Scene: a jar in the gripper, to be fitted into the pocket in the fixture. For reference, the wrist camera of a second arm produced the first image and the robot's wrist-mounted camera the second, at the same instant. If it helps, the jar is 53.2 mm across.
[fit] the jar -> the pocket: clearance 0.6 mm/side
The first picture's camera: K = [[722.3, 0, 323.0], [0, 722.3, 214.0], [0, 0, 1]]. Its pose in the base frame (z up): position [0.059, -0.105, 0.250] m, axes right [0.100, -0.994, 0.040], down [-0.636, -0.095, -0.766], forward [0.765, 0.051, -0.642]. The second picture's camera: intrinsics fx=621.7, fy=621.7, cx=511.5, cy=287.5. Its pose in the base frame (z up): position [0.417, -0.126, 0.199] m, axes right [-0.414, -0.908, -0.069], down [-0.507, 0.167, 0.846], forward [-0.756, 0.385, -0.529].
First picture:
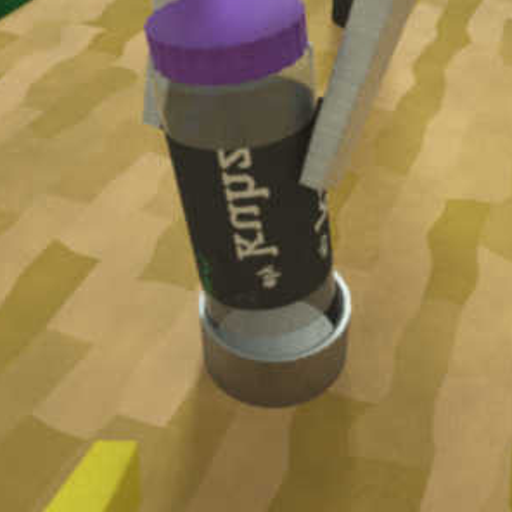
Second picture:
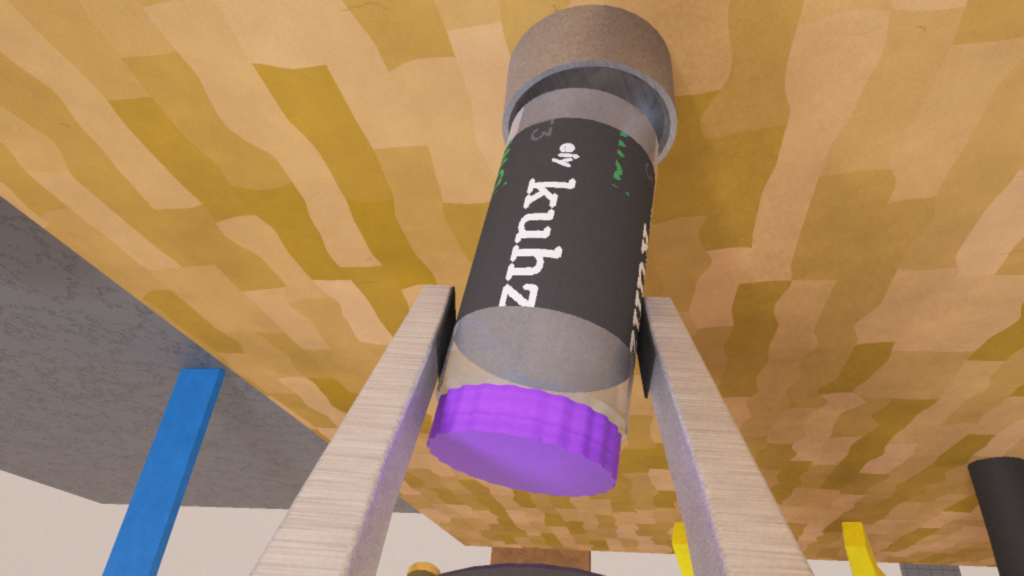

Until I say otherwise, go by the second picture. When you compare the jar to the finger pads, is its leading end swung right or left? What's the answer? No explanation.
Right
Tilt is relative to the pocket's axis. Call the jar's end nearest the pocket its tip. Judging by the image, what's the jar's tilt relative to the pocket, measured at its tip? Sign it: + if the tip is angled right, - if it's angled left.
8°
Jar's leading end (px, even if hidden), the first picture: (270, 293)
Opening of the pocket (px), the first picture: (275, 301)
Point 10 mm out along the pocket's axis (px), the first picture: (275, 284)
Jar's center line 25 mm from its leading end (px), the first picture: (263, 246)
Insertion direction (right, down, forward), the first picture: [-0.04, 0.77, 0.64]
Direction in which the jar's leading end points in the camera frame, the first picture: [0.08, 0.80, 0.59]
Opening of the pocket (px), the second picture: (588, 133)
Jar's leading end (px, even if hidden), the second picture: (583, 143)
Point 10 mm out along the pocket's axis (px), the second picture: (588, 153)
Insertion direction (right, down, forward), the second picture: [0.07, -0.85, 0.53]
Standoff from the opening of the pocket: 4.6 mm
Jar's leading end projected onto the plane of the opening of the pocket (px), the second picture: (583, 134)
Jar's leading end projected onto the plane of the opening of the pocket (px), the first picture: (270, 301)
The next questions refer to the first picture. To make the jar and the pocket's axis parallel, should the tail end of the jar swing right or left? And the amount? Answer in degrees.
7° right
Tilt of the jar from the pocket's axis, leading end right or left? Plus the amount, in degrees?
7° right
